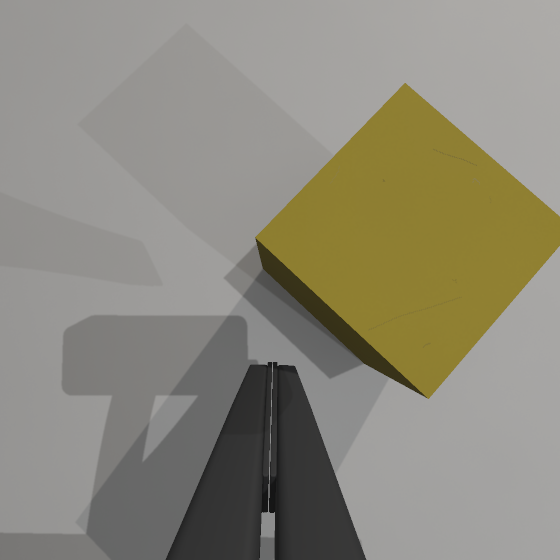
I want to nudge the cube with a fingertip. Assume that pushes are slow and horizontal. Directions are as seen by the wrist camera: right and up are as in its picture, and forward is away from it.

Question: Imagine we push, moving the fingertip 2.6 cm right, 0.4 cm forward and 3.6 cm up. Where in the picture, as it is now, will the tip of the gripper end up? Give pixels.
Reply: [359, 254]

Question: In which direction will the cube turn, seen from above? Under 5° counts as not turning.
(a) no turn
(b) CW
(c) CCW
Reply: b
